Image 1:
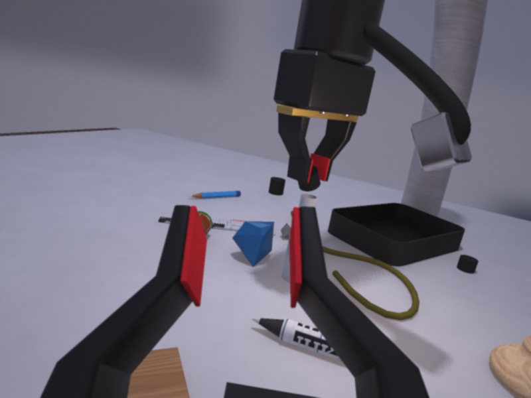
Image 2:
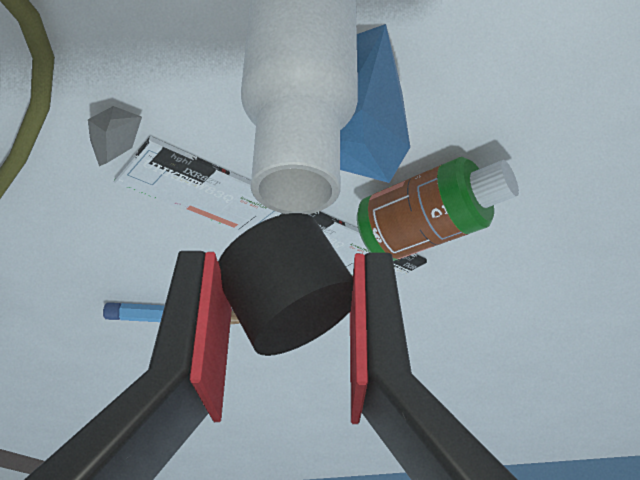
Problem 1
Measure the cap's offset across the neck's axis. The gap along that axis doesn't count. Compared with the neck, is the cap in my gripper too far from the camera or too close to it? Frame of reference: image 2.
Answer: It's too far from the camera.

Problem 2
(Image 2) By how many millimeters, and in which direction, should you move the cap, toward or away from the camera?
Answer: 7 mm toward the camera

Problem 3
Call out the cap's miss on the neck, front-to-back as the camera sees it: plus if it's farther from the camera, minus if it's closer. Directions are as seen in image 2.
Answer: +7 mm

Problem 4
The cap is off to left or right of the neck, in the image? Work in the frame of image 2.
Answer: Left

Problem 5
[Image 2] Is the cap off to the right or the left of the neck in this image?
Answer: The left

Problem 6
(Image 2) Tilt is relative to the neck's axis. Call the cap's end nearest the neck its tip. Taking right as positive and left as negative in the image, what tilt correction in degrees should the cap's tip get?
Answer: 30°

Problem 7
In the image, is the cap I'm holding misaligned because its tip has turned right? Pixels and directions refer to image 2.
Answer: No

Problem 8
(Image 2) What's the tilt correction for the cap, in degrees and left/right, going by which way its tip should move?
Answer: 30° right
